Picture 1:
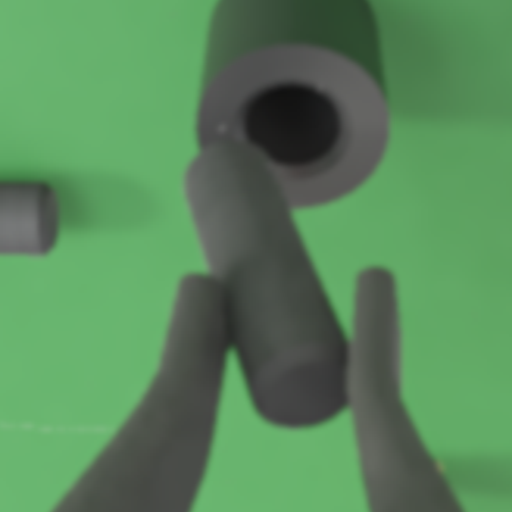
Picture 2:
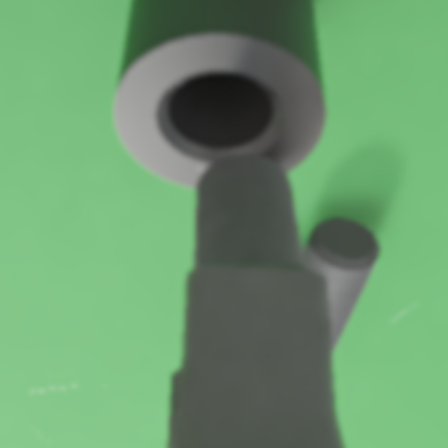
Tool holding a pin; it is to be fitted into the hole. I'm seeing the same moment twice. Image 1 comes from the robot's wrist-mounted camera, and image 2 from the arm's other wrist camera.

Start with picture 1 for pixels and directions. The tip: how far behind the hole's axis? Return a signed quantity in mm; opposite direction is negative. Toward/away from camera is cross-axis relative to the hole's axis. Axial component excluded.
6

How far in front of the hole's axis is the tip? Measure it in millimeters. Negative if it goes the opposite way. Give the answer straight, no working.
-6

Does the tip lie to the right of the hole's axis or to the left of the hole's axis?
left

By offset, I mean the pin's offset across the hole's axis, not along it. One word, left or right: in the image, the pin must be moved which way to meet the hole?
right

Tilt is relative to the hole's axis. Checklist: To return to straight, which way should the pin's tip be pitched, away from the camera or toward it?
The tip should be pitched 3° toward the camera.

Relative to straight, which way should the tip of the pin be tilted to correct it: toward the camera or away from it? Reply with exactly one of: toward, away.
toward

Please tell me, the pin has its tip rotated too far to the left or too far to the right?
Too far to the left.

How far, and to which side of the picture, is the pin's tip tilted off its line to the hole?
14° to the left
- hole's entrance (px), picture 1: (292, 131)
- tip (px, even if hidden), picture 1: (225, 174)
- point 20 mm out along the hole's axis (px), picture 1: (292, 211)
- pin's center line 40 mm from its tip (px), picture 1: (290, 345)
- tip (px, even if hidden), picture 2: (243, 189)
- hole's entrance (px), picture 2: (220, 118)
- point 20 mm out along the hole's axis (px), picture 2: (218, 221)
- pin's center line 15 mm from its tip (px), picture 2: (247, 246)
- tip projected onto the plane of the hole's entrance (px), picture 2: (243, 174)
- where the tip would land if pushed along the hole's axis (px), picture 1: (226, 162)

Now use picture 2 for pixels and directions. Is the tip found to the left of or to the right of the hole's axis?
right

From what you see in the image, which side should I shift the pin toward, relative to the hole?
The left
